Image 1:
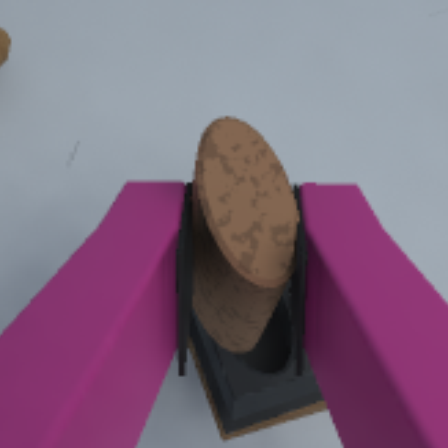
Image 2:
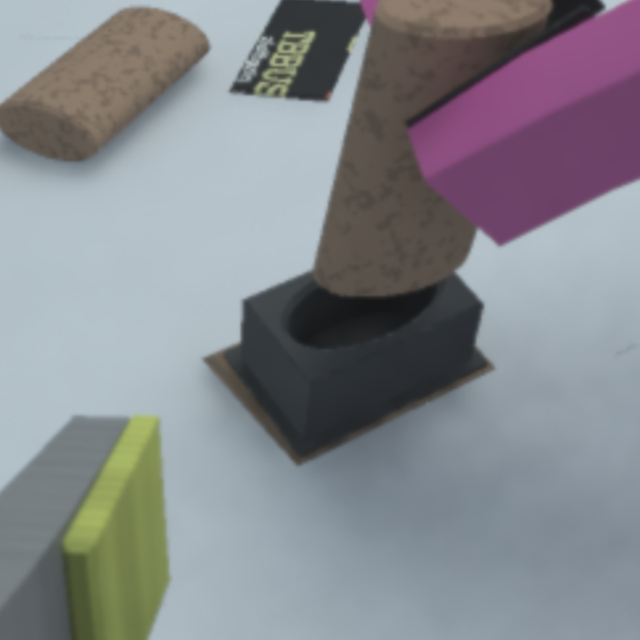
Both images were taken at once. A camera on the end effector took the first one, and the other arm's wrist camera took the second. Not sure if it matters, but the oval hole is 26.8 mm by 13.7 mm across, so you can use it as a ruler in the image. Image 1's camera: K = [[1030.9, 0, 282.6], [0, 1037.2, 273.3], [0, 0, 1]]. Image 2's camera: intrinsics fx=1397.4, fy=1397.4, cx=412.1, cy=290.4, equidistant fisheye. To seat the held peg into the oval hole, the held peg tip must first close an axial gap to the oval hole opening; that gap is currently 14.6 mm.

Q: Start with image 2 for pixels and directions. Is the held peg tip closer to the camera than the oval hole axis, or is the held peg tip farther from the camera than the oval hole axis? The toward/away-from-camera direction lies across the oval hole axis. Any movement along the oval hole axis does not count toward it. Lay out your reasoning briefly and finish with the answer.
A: Image 2: leading end at (392, 263), oval hole at (364, 300)
Image 1: leading end at (222, 285), oval hole at (252, 309)
Let g be the gap along the axis, d the offset away from image 2's camera, and s the offset to the right in image 2
s ≈ 3.2 mm
In image 2 it looks 5.8 mm out along the axis: 0.67 g + 0.75 d - 0.01 s = 5.8
In image 1 it looks -5.9 mm across the axis (right is positive): 0.97 d - 0.23 s = -5.9
Solving: g = 14.7 mm, d = -5.3 mm
Answer: Closer
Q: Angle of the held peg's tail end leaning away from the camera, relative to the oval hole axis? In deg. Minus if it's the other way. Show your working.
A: Leading end at (392, 263)
30 mm back along its center line: (440, 95)
If it were straight, that would be at (416, 105)
The difference has a component of 14.8 px farther from the camera
At about 4.92 px/mm, that's 14.8 / 4.92 = 3.0 mm
Its tail end leans asin(3.0 / 30) = 6° that way, so its leading end points closer to the camera
Answer: 6
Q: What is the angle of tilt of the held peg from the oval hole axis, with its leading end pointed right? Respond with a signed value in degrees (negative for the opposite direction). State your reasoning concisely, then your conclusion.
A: Leading end at (392, 263)
30 mm back along its center line: (440, 95)
If it were straight, that would be at (416, 105)
The difference has a component of 22.1 px right
At about 7.71 px/mm, that's 22.1 / 7.71 = 2.9 mm
Its tail end leans asin(2.9 / 30) = 6° that way, so its leading end points left
Answer: -6
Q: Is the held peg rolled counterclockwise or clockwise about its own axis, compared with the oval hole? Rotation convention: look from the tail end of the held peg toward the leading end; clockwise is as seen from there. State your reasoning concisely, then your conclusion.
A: Across its leading end, its midline runs from (321, 283) to (457, 244)
Matched to the oval hole, that would run from (323, 285) to (456, 242)
So it's rolled about 2° clockwise
Answer: Clockwise
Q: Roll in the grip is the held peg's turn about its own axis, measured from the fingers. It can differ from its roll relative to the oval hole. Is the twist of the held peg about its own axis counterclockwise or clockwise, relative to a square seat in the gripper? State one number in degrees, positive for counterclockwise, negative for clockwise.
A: 18
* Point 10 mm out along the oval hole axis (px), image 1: (254, 289)
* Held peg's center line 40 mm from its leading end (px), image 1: (245, 210)
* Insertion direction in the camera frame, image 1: [-0.07, 0.40, 0.91]
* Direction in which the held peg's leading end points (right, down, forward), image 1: [-0.14, 0.28, 0.95]
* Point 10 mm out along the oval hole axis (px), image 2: (370, 255)
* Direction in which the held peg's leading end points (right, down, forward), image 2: [-0.22, 0.72, 0.66]
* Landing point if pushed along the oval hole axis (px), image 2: (381, 328)
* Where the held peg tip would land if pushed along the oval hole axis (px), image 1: (221, 314)
